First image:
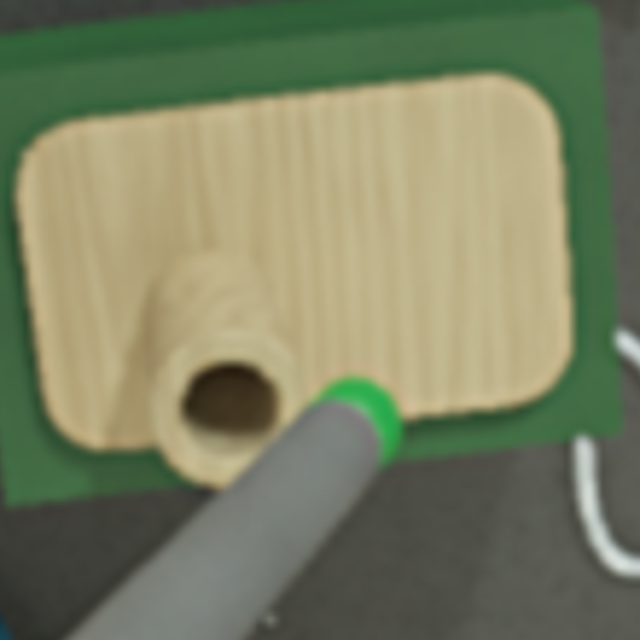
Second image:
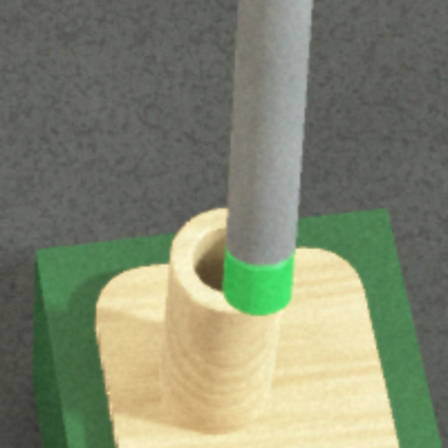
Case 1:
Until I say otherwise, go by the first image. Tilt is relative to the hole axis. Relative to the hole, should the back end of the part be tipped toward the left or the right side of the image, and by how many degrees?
Toward the right side, 21 degrees
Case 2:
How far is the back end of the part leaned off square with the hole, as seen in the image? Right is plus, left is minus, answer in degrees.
-21°
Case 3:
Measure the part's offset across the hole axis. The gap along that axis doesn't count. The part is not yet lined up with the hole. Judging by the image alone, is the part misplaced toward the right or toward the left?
Toward the right
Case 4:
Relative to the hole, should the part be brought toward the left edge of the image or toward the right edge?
It should be brought toward the left edge.
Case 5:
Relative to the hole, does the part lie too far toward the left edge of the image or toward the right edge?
It lies too far toward the right edge.
